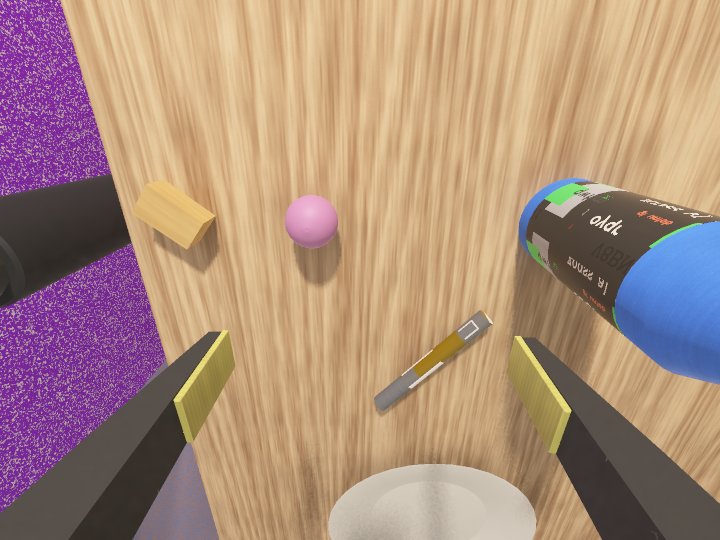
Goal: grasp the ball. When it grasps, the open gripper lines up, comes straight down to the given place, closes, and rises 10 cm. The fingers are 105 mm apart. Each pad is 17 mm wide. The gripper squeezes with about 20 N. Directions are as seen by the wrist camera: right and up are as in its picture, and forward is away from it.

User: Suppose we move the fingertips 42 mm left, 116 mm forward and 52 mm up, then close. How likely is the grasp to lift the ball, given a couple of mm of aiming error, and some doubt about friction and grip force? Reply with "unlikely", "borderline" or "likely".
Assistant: unlikely

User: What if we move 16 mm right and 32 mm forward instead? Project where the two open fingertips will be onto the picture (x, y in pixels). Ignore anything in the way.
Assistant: (290, 332) and (512, 336)

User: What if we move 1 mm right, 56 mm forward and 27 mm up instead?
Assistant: (273, 275) and (464, 277)

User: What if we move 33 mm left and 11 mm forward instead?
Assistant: (164, 341) and (417, 346)

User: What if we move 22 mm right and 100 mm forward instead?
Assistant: (321, 313) and (475, 316)

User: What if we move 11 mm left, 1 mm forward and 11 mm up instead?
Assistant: (204, 319) and (478, 323)

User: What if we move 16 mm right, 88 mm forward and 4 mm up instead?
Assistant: (310, 309) and (473, 312)
